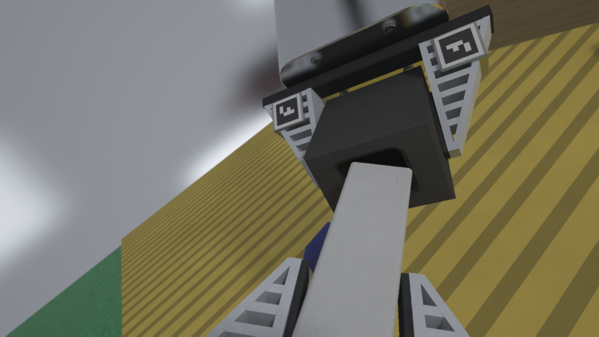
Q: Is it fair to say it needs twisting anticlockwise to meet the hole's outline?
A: Yes
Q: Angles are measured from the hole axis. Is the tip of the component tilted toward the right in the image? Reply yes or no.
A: yes
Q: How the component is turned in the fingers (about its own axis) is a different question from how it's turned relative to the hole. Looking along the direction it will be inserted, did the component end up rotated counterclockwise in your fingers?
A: Yes
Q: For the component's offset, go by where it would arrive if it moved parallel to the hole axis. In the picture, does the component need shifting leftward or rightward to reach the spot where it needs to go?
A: It needs shifting leftward.
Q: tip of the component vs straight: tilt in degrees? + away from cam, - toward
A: -3°
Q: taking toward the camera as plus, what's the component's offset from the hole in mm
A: +4 mm
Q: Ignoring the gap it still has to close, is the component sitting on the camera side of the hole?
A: Yes
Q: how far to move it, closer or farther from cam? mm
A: farther, 4 mm
